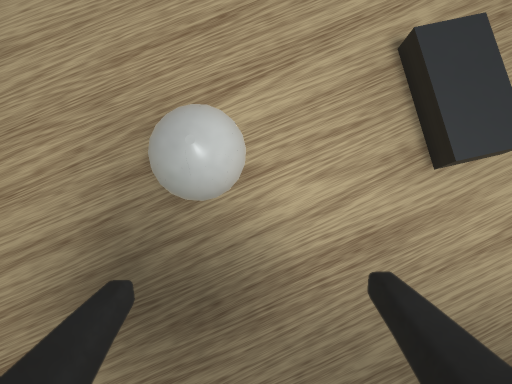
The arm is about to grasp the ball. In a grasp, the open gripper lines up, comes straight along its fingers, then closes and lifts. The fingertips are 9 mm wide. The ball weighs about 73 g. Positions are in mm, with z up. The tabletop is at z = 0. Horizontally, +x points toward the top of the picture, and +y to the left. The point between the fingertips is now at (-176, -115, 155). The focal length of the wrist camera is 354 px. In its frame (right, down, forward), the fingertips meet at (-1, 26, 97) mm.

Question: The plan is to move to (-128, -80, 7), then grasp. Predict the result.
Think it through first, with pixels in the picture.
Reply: Open fingertips: (155, 191) and (247, 189)
Their height above the table: 7 mm
Way in: clear.
The fingers overlap it by 30 mm from their tips.
They only catch its edge, so the first finger pushes it aside.
Answer: A finger catches its edge, and pushes it aside.

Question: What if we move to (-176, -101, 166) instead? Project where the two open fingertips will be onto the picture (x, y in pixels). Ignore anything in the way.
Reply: (61, 297) and (327, 289)

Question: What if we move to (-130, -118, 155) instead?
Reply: (152, 126) and (372, 121)

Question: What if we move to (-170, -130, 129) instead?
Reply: (202, 261) and (385, 256)

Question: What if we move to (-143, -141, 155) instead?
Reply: (231, 172) and (452, 166)

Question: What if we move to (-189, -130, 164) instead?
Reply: (180, 352) and (443, 342)

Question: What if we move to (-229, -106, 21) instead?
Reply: (184, 349) and (287, 345)

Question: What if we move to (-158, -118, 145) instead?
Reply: (159, 226) and (367, 220)
